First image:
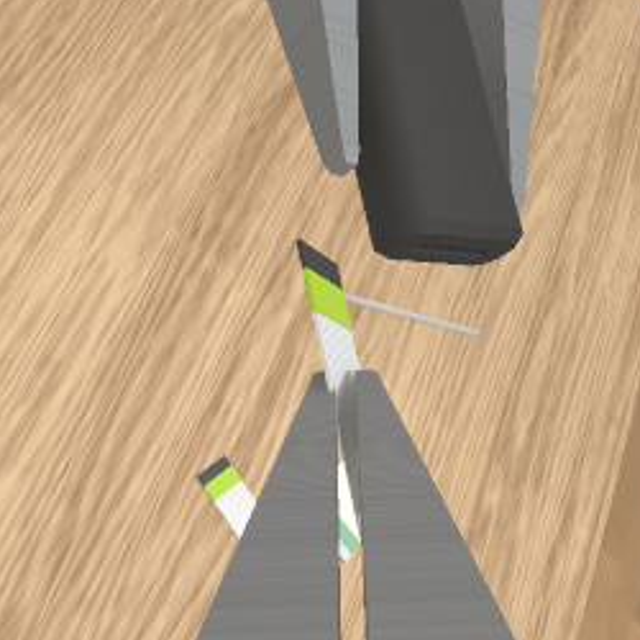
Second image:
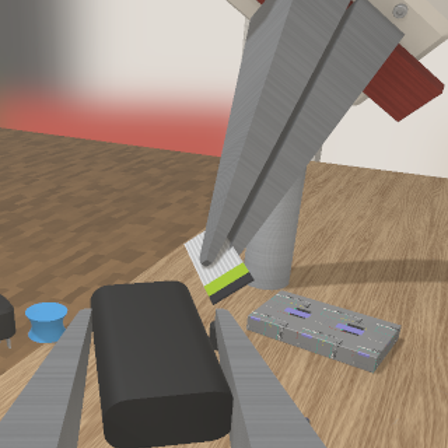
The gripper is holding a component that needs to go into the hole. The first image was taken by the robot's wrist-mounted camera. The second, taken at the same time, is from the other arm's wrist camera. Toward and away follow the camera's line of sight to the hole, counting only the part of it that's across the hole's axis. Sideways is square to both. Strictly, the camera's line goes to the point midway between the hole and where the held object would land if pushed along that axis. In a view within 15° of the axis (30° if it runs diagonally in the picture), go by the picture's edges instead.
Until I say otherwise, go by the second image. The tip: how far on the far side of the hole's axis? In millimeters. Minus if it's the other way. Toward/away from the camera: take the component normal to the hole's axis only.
9

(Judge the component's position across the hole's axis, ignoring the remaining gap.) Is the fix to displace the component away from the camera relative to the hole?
No

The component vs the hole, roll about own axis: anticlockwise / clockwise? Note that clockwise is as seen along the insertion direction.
Clockwise

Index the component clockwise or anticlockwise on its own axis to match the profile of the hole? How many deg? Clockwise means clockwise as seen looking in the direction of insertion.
32° anticlockwise

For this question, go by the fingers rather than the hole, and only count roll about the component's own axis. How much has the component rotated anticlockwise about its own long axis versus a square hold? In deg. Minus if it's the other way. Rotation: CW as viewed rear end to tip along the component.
22

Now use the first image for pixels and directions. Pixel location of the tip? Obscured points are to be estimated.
(317, 253)

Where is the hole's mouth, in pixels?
(453, 251)

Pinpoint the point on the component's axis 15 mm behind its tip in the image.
(339, 356)

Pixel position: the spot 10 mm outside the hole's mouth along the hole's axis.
(468, 312)

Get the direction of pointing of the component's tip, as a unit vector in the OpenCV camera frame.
[-0.21, -0.95, 0.23]

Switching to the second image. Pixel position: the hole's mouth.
(138, 302)

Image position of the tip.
(233, 292)

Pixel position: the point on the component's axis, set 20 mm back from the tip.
(215, 259)

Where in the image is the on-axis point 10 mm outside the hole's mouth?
(133, 284)

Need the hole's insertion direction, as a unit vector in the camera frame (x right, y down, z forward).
[0.15, 0.50, -0.85]

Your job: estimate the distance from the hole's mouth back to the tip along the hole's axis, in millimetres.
2

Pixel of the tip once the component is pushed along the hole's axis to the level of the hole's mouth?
(235, 295)

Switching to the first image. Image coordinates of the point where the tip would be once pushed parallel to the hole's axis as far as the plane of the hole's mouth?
(314, 239)
